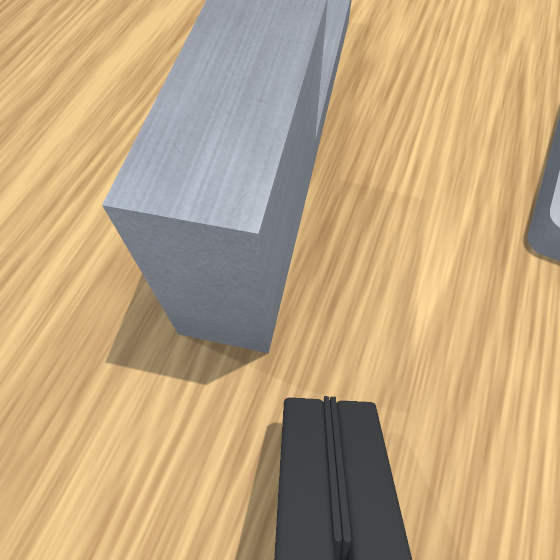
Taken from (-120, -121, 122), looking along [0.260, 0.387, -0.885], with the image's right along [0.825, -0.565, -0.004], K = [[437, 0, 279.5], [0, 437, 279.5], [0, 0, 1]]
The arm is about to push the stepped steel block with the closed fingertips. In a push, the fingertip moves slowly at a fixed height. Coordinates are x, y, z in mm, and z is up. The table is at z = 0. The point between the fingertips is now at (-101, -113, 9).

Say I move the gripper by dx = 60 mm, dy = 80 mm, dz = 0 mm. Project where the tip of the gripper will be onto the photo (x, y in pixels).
(323, 137)

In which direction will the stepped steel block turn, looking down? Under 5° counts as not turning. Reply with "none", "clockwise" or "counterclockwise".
none
